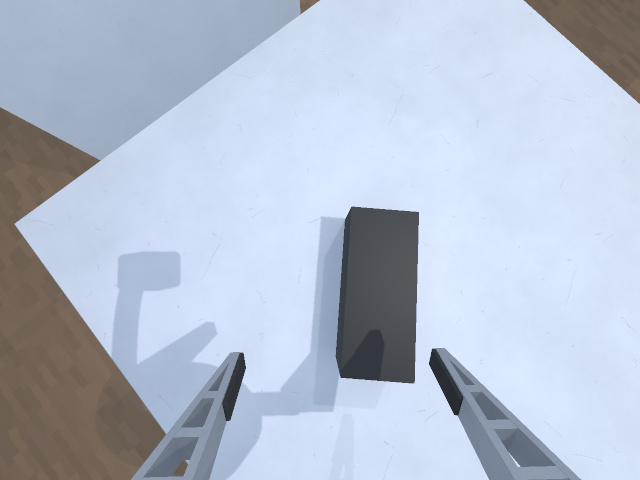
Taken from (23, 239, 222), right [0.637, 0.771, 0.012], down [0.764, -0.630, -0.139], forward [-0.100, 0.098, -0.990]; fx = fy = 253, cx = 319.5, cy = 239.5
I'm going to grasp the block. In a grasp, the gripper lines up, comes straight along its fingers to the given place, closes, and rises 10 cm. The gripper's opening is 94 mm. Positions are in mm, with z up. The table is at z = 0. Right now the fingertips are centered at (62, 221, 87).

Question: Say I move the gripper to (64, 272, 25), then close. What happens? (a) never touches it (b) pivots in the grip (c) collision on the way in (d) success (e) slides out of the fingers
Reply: d

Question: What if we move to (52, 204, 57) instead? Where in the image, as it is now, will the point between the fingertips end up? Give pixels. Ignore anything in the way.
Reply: (303, 347)

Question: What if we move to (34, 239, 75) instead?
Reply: (329, 291)

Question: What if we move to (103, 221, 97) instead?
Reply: (398, 438)

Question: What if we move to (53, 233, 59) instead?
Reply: (340, 319)

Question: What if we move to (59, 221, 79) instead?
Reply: (333, 348)

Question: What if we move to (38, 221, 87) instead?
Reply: (308, 320)

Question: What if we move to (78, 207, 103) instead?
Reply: (341, 421)

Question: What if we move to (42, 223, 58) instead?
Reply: (315, 315)
